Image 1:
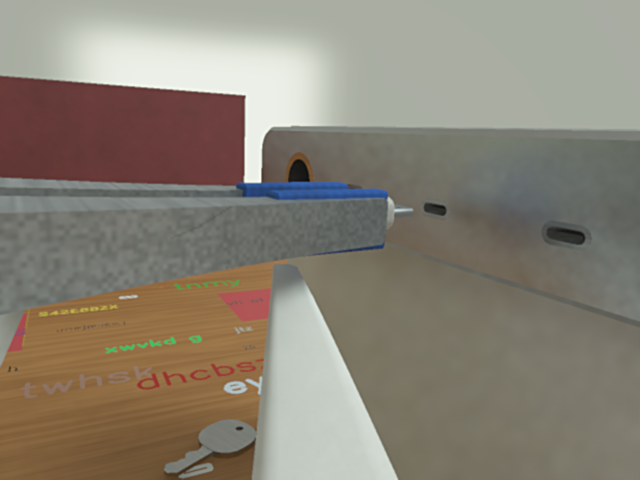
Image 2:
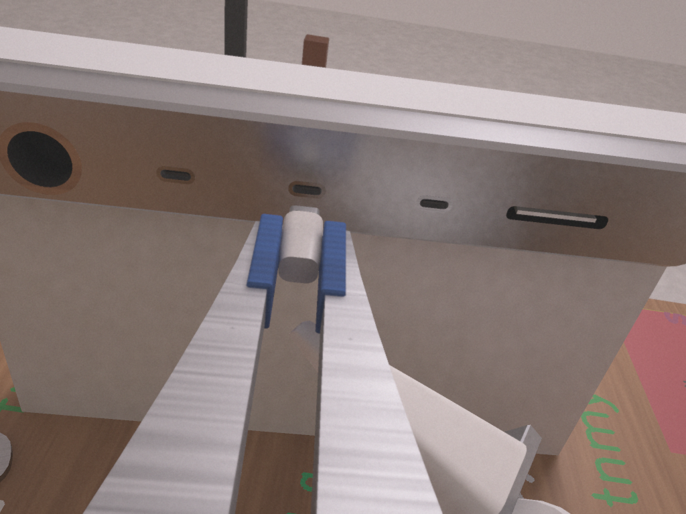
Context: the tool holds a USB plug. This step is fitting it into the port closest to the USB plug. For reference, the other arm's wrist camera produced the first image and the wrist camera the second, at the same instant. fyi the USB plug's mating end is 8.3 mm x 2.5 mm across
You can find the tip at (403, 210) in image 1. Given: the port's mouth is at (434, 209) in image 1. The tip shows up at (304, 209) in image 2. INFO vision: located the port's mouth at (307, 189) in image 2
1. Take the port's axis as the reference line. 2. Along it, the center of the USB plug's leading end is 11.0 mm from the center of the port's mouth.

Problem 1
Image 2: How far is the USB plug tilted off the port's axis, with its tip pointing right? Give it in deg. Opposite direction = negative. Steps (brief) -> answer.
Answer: Tip at (304, 209)
20 mm back along its center line: (300, 252)
If it were straight, that would be at (300, 252)
The difference has a component of 0.0 px left
At about 4.02 px/mm, that's 0.0 / 4.02 = 0.0 mm
Its back end leans asin(0.0 / 20) = 0° that way
Final answer: 0

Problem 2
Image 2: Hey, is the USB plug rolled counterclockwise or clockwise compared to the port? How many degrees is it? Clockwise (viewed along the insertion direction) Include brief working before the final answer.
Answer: Across its tip, its midline runs from (290, 208) to (319, 211)
Matched to the port, that would run from (290, 208) to (319, 211)
So it's rolled about 0°
Final answer: 0 deg

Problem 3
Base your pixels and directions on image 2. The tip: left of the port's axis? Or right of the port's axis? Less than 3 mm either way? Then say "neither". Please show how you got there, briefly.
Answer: Tip at (304, 209), port at (307, 189)
Gap along the axis ≈ 11.0 mm
Pushed straight in, it lands at (306, 189)
Its miss has a component of 0.2 px left
Scale that way ≈ 3.43 px/mm
Offset = 0.2 / 3.43 = 0.1 mm
Final answer: neither
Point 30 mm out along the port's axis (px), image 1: (341, 213)
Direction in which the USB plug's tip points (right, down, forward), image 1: [0.85, -0.07, 0.52]
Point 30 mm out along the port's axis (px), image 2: (300, 250)
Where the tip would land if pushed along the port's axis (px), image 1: (434, 209)
